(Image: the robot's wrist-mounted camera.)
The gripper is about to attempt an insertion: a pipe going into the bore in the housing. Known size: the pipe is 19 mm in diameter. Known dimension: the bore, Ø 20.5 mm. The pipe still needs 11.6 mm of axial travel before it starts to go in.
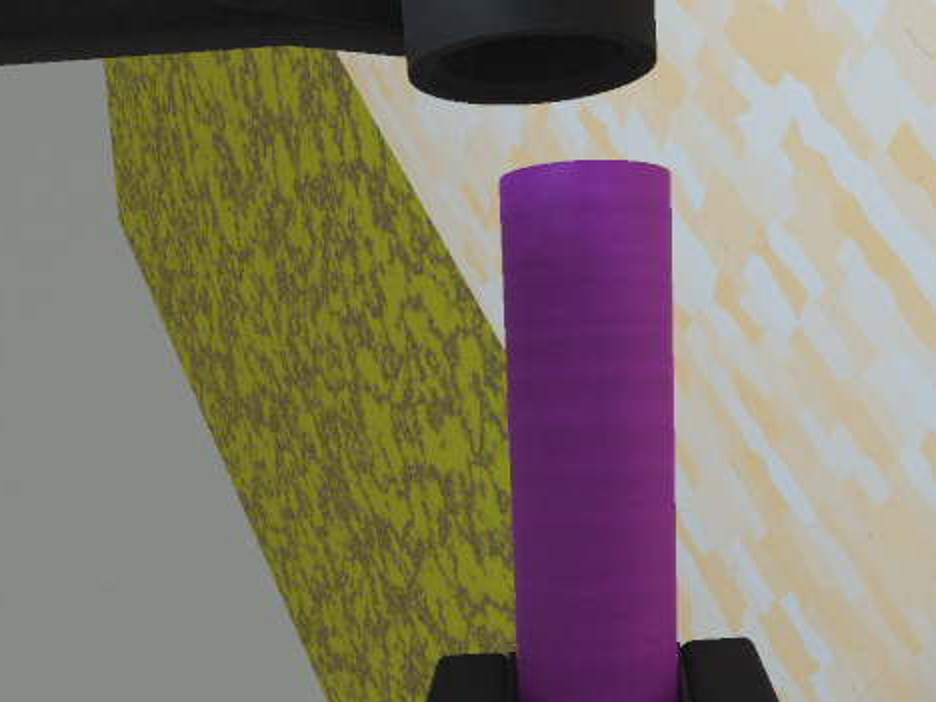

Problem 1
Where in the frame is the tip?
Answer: (584, 178)
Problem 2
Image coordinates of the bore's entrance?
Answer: (532, 71)
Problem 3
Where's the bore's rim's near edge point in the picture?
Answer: (528, 40)
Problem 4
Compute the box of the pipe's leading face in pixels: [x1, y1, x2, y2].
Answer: [499, 159, 670, 194]
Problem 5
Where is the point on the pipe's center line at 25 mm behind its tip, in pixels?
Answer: (590, 406)
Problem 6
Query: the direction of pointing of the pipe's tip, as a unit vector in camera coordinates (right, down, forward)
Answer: [-0.03, -0.99, -0.16]
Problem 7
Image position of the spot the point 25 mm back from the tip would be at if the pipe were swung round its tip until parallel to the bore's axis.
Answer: (598, 406)
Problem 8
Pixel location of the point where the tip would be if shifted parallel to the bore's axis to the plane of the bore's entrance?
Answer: (577, 67)
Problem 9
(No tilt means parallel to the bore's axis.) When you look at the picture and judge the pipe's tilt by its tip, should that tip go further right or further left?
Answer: The tip should go further left.
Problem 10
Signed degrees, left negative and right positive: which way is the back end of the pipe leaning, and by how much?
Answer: -2°
